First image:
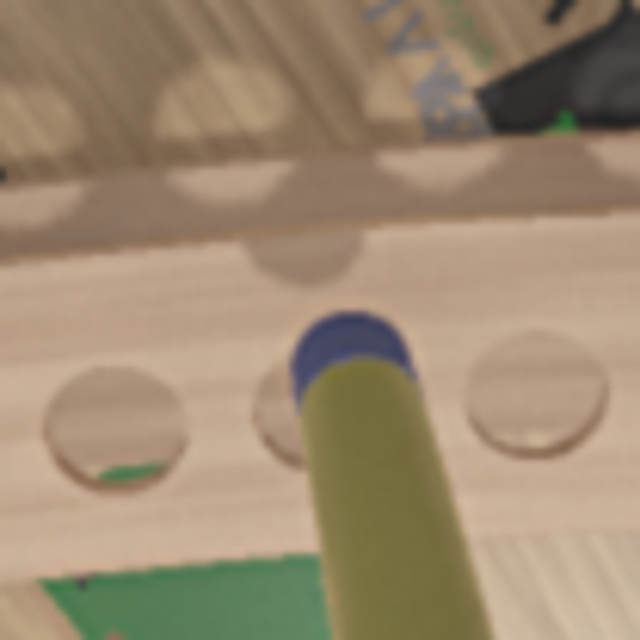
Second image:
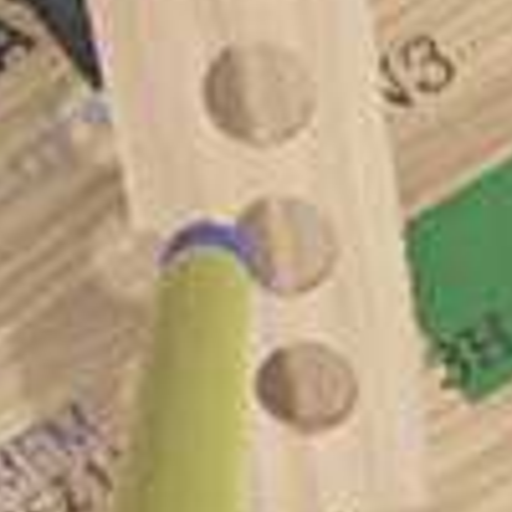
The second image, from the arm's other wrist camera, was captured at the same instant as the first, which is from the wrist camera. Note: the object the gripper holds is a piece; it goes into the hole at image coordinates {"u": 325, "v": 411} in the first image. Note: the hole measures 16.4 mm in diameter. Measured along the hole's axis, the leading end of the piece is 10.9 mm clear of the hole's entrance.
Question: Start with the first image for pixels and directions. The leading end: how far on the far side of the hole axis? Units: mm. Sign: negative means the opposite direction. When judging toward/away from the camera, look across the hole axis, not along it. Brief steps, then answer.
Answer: The first image: leading end at (350, 362), hole at (325, 411)
The second image: leading end at (208, 261), hole at (282, 246)
Let g be the gap along the axis, d the offset away from the first image's camera, and s the offset to the right in the first image
s ≈ 3.1 mm
In the first image it looks -5.0 mm out along the axis: 0.41 g + 0.91 d - 0.02 s = -5.0
In the second image it looks -10.7 mm across the axis (right is positive): 0.99 d - 0.12 s = -10.7
Solving: g = 11.1 mm, d = -10.4 mm
Answer: -10.4
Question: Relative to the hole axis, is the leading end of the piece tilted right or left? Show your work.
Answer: Leading end at (350, 362)
50 mm back along its center line: (404, 596)
If it were straight, that would be at (375, 598)
The difference has a component of 28.4 px right
At about 12.06 px/mm, that's 28.4 / 12.06 = 2.4 mm
Its rear end leans asin(2.4 / 50) = 3° that way, so its leading end points left
Answer: Left
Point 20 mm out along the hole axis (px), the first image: (332, 490)
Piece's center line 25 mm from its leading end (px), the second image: (200, 317)
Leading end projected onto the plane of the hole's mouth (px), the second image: (210, 237)
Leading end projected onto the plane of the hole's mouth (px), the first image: (345, 324)
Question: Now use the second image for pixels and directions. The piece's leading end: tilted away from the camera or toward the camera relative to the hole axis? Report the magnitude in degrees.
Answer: Away, 3 degrees
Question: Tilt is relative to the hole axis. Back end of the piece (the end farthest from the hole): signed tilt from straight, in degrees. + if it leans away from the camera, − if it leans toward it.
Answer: -3°
